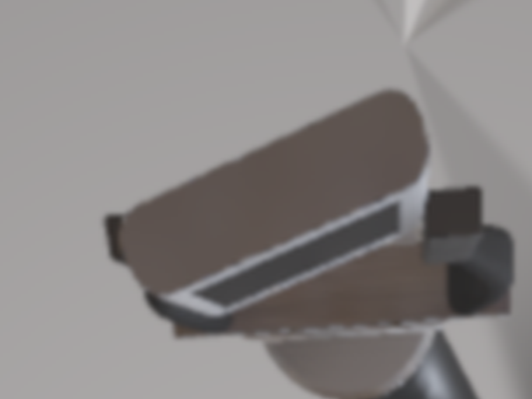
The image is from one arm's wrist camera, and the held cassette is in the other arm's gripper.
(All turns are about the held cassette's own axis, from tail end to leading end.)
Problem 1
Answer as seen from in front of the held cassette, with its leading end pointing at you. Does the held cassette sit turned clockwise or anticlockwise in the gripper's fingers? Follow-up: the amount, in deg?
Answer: anticlockwise, 17 degrees
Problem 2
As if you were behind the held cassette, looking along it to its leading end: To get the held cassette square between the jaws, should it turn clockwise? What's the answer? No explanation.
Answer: no
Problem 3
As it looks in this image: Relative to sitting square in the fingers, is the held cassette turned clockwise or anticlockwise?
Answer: anticlockwise
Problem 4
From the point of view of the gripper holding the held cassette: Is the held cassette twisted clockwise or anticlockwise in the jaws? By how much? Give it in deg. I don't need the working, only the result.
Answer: clockwise, 17 degrees
